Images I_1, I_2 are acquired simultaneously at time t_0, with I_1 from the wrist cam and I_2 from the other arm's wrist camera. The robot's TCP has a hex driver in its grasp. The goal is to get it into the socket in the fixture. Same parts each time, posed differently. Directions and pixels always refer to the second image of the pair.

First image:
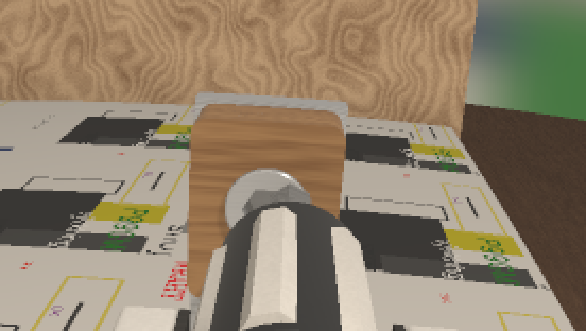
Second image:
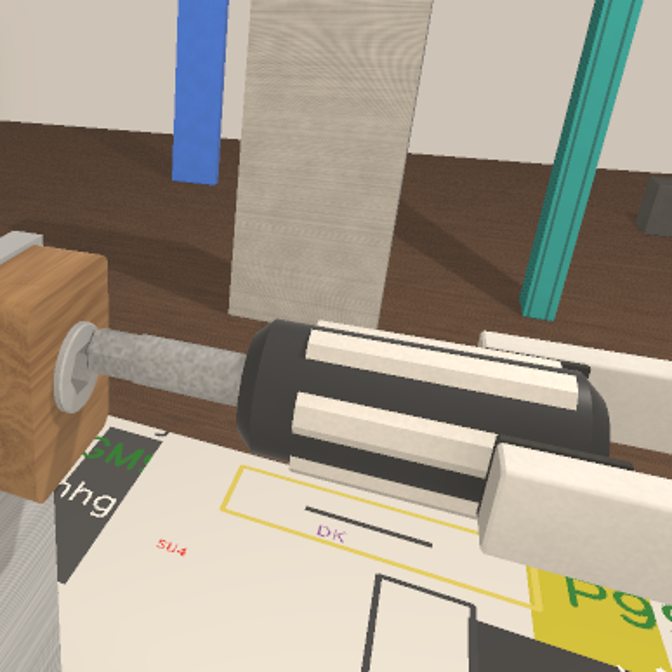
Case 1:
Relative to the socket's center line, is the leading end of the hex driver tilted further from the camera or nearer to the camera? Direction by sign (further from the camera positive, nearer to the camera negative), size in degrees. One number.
0.0

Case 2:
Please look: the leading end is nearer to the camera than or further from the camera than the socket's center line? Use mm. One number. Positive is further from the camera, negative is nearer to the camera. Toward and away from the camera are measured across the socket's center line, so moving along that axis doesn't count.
3.3

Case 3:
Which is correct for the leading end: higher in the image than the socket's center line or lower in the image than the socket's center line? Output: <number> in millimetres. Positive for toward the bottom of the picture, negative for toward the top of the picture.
-4.2

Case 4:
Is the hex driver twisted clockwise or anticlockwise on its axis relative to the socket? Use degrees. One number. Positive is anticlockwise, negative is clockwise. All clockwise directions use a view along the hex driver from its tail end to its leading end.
-22.6
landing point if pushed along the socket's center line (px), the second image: [93, 348]

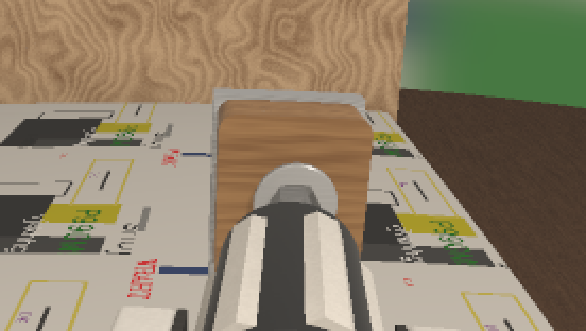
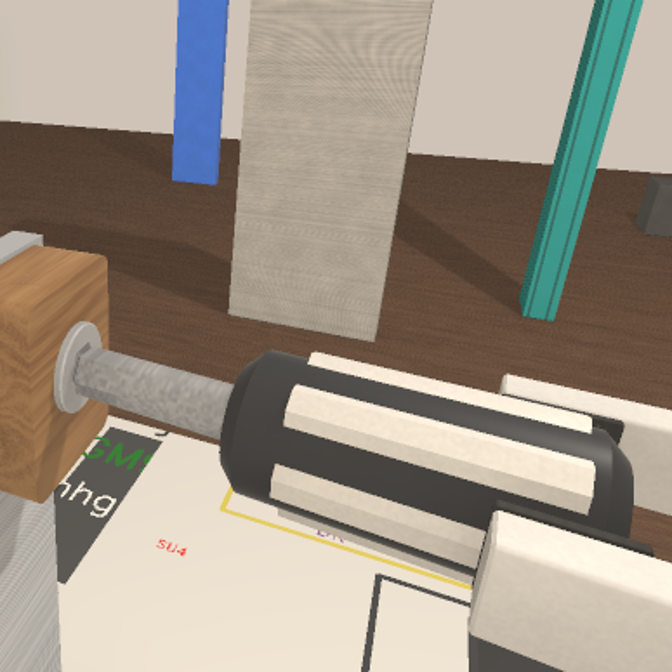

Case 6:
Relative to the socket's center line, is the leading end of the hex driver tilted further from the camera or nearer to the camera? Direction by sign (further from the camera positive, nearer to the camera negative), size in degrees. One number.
5.4

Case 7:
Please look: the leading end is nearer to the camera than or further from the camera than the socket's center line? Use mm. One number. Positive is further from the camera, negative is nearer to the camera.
-1.3

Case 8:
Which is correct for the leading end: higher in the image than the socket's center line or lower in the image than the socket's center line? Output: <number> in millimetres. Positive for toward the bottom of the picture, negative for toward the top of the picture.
0.3

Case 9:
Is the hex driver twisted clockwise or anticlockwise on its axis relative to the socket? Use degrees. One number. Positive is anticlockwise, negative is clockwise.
-0.5
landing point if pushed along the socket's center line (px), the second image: [80, 369]

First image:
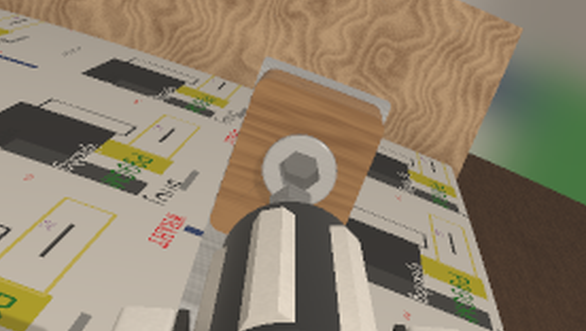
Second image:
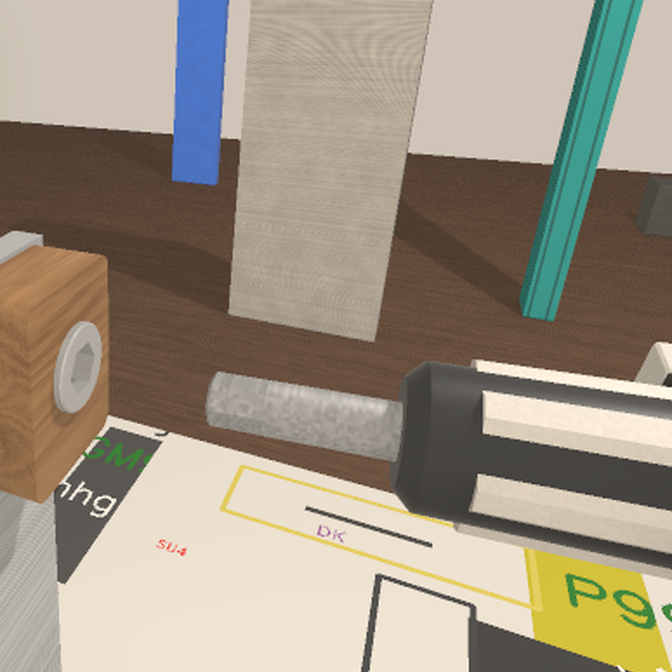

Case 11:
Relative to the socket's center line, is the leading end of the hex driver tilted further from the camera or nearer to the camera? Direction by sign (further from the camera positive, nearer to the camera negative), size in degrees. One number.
-2.7

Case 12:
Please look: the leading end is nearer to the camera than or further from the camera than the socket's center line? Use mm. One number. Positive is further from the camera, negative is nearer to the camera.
-0.1

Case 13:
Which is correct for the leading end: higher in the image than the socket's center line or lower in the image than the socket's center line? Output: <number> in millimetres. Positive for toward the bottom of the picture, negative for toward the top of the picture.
0.1

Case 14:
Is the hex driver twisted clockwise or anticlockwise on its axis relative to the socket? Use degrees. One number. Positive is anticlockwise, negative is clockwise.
-5.6
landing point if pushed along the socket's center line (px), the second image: [82, 368]

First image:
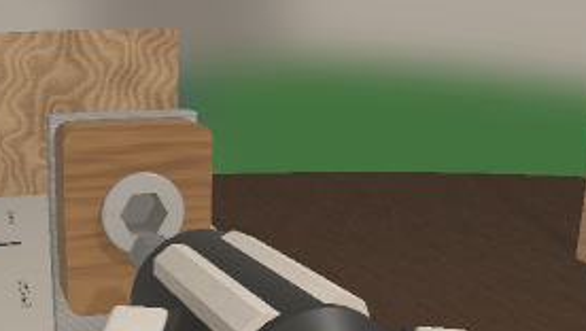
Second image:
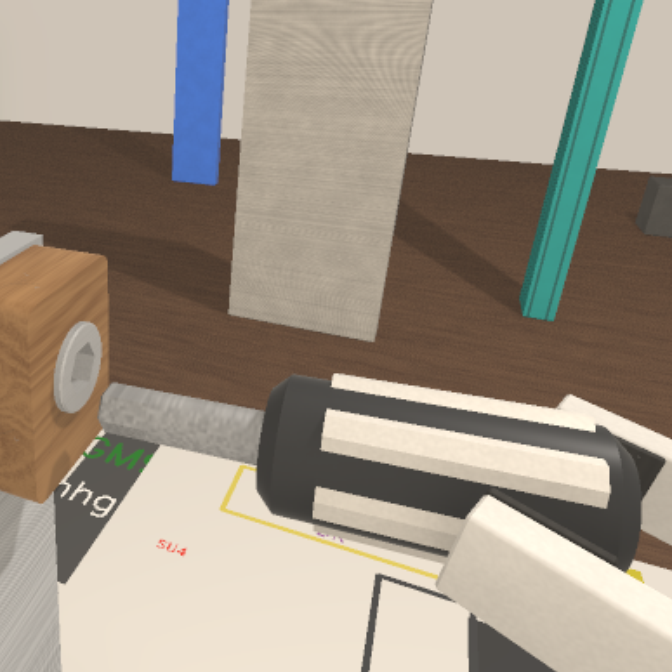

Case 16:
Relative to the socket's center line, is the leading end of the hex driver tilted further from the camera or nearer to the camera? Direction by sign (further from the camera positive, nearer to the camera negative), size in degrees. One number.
-0.2

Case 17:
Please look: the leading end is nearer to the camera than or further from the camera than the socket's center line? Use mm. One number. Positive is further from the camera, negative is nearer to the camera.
4.2

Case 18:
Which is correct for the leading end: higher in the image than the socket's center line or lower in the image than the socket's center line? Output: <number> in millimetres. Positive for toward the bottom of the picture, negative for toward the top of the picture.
6.3

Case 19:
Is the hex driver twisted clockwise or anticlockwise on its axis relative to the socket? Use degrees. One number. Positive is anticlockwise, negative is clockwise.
0.8
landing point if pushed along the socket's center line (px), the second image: [83, 400]

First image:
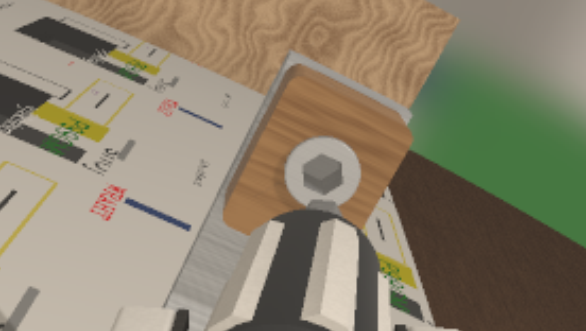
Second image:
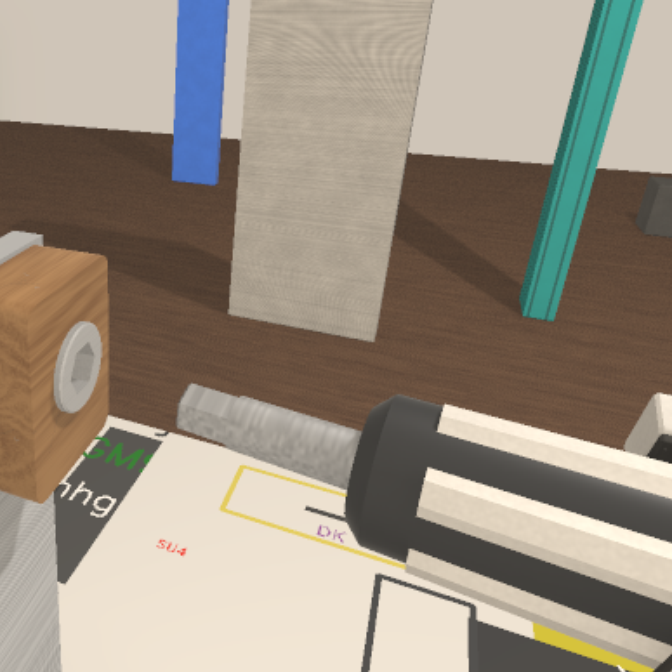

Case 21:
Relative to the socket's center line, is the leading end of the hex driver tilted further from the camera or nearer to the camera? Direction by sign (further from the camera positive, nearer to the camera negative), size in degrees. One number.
7.0

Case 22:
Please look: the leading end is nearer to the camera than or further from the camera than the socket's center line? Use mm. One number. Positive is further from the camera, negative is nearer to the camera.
1.8

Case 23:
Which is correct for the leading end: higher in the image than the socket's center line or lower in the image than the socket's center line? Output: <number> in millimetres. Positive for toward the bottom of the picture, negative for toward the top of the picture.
2.7

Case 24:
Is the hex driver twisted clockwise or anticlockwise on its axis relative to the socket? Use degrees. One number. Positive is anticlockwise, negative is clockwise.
22.8
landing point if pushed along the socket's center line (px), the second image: [83, 382]

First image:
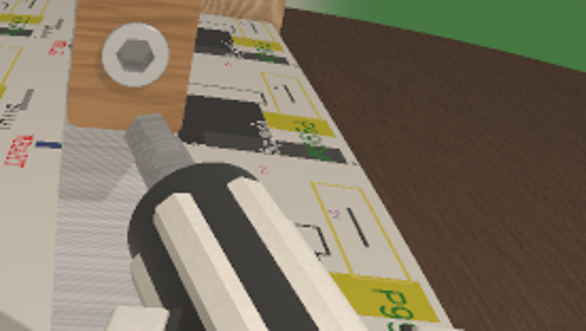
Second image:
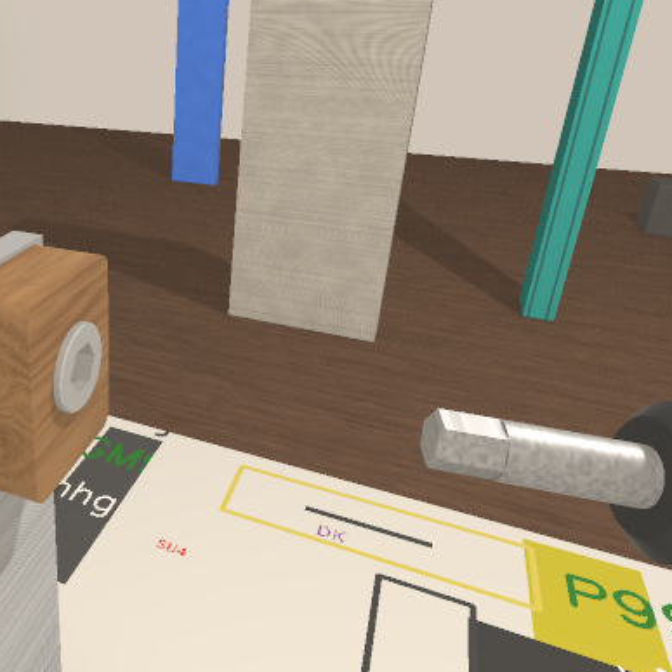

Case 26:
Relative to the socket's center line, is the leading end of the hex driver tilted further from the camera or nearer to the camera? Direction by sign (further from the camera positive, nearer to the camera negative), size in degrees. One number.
-14.3

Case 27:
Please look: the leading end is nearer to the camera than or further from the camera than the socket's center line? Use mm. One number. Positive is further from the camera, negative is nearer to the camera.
0.1

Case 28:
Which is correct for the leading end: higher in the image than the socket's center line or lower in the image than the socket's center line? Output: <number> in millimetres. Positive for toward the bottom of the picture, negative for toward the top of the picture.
-1.5

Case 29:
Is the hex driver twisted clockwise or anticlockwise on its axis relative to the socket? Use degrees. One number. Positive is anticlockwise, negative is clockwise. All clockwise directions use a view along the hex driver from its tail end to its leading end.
6.9
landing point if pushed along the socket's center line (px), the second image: [84, 360]
